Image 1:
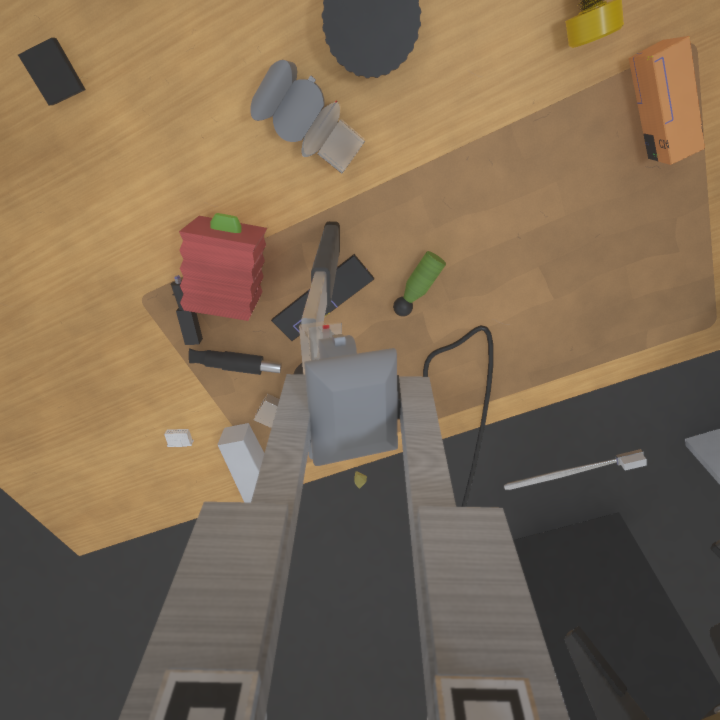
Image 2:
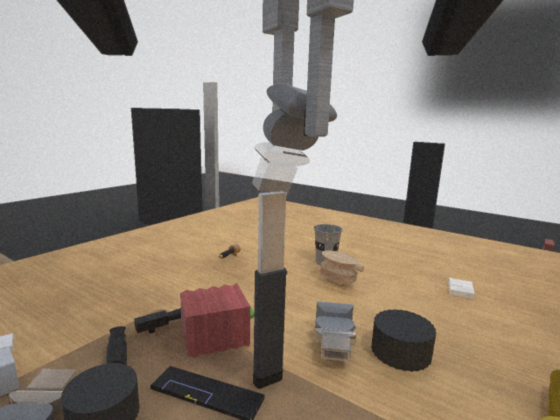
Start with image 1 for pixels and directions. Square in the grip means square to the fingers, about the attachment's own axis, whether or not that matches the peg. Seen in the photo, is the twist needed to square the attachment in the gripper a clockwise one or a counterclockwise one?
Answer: It's a clockwise twist.
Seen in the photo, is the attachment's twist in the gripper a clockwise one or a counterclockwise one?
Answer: It's a counterclockwise twist.
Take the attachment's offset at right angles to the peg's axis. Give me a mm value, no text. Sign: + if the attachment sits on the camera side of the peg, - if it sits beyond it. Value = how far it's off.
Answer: -3.0
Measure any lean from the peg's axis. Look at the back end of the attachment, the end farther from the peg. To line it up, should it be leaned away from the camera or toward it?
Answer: Away
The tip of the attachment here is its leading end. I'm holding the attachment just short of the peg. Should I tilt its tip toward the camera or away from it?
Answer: Toward the camera.
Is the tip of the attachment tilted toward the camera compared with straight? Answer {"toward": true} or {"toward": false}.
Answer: {"toward": false}
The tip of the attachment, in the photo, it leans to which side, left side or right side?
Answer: left
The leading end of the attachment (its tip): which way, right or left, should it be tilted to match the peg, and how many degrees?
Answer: Right, 16°
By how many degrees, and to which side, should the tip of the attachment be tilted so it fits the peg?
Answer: 16° to the right
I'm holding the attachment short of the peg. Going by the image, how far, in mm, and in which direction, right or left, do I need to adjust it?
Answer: 3.1 mm, left
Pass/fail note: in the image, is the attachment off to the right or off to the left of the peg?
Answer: Off to the right
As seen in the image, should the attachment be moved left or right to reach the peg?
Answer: Left
